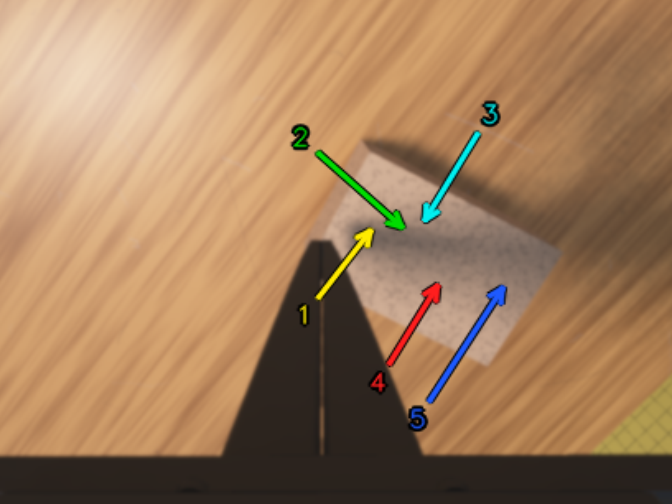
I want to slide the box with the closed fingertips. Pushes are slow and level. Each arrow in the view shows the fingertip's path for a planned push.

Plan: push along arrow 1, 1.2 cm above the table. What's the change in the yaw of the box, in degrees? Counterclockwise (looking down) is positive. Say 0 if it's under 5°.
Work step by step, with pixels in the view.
The push goes from (318, 297) to (370, 231).
In the view, it goes mostly up.
The center of mass is at (420, 246). Projected to the push's height, it's at (416, 240).
The push's line passes left of the center of mass.
Pushing up, left of the center of mass, turns it clockwise.
Answer: -23
